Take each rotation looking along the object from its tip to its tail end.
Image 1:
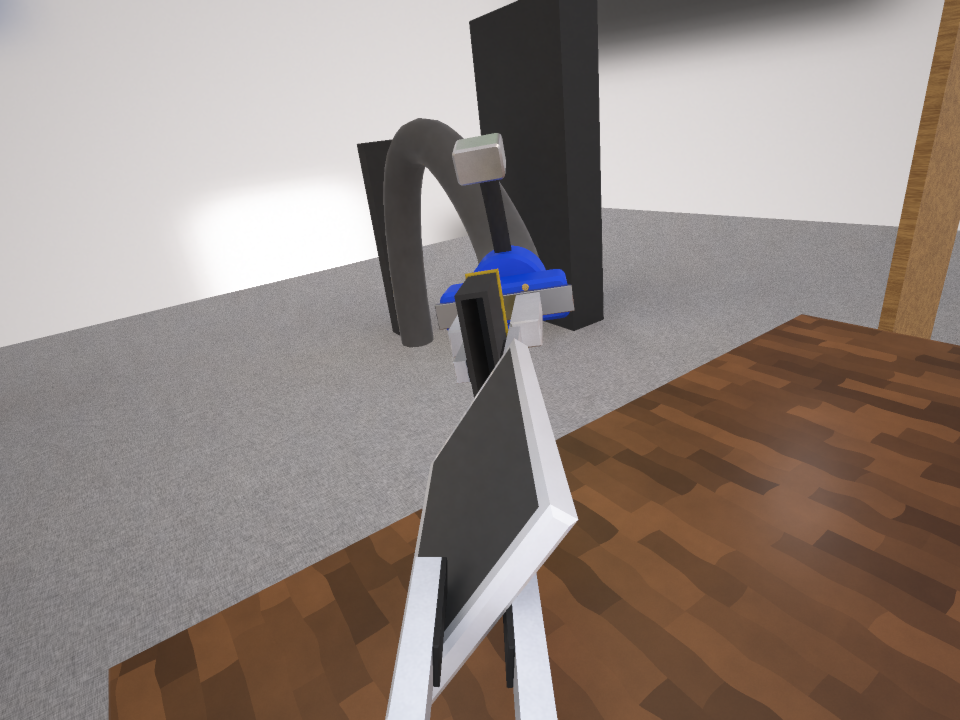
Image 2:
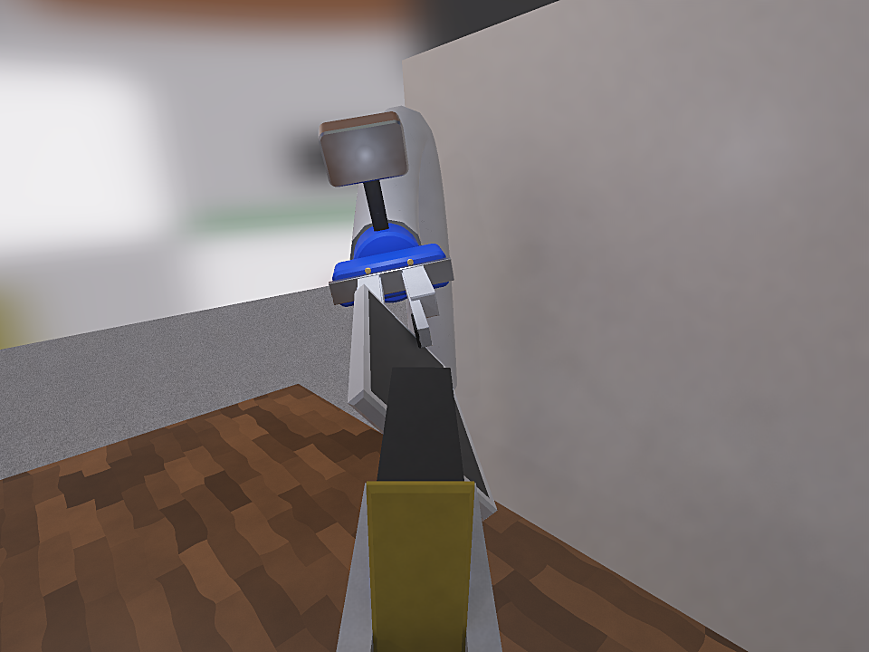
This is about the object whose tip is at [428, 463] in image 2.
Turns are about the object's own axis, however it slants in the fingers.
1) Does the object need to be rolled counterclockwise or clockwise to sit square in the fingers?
Clockwise
